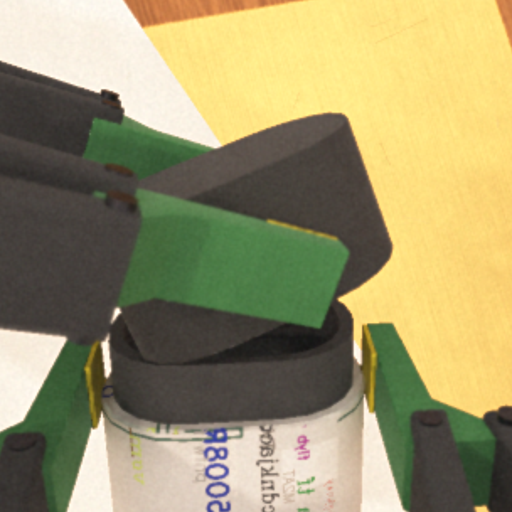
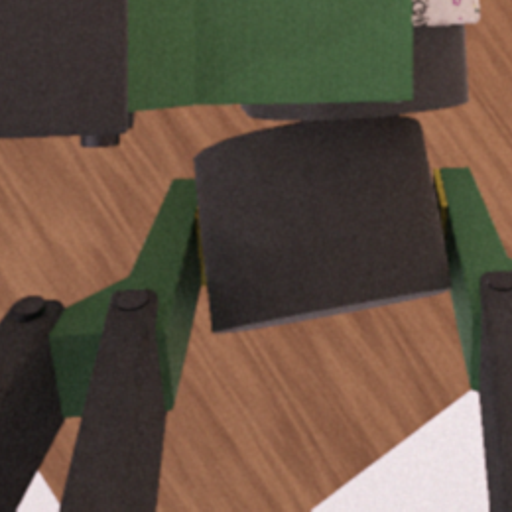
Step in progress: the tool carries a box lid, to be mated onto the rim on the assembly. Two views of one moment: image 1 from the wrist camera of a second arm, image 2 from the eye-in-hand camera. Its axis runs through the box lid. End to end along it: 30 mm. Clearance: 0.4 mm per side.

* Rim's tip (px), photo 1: (233,322)
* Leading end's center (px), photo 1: (265,291)
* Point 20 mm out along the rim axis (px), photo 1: (230,239)
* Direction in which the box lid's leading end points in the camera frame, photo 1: [0.34, 0.89, 0.30]
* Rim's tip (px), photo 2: (348,102)
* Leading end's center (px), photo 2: (312,154)
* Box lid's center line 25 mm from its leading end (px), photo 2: (332,286)
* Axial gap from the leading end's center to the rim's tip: 10.0 mm
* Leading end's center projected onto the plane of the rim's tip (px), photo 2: (309,102)
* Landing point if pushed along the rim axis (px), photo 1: (266,333)
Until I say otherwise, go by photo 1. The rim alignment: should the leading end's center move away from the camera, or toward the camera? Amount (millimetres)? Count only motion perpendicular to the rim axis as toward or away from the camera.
Away, 6.3 mm
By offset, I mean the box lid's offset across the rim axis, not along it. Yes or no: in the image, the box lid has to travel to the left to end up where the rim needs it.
Yes
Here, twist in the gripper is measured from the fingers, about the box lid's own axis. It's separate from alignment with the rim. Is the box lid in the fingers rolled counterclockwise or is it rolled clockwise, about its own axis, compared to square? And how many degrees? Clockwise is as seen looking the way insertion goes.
Counterclockwise, 1°
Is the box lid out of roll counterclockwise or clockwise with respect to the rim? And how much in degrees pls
Counterclockwise, 10°
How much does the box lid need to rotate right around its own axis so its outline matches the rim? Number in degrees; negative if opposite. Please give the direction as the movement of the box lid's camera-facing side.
-10
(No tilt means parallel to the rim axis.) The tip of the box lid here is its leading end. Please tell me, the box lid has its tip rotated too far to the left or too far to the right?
Too far to the right.
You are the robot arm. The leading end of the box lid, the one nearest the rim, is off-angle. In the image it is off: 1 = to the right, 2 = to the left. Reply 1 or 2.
1
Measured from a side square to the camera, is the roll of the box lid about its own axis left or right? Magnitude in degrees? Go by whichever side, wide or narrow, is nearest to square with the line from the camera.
Right, 3°
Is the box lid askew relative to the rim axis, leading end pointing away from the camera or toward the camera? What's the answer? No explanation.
Toward
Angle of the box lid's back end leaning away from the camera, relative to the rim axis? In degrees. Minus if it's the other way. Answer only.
2
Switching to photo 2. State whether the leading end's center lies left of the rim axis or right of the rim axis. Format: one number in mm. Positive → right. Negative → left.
-7.4
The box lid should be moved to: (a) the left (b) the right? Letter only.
b
